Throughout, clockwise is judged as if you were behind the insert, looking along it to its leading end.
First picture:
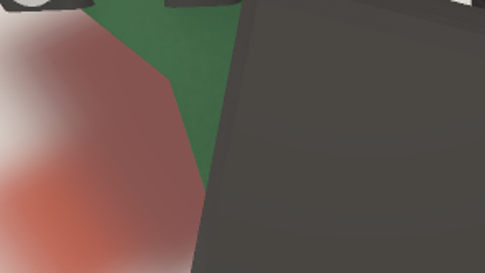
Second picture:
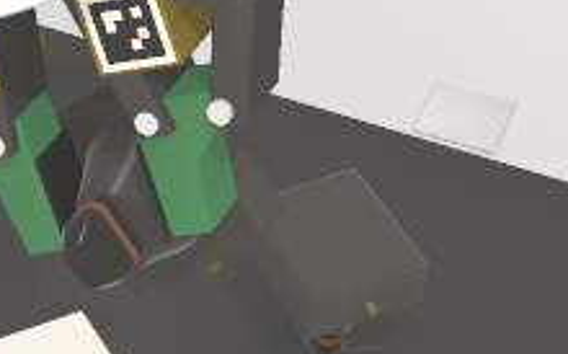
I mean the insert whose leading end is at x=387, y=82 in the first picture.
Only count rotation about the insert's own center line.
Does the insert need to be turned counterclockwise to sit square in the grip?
Yes

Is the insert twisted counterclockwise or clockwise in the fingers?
Clockwise
